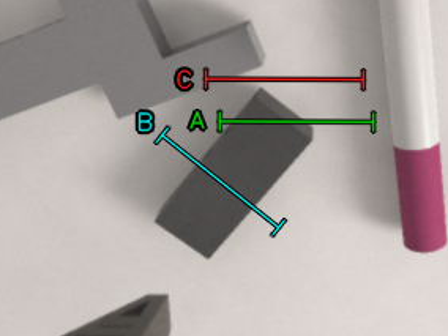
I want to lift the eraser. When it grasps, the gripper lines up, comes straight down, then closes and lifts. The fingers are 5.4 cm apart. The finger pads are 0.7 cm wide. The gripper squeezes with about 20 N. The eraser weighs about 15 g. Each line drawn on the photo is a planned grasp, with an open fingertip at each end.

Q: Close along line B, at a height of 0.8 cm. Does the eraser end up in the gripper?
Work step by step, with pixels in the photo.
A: Open fingertips: [162, 135] and [278, 227]
Way in: clear.
The fingers overlap it by 0.5 cm from their tips.
Width at the pads: 2.4 cm
Once gripped, the pads press on it head-on.
Weight: about 15 g
Center of mass: [234, 174], 0.5 cm horizontally from the middle of where it's gripped
The pads can hold that.
Answer: Yes
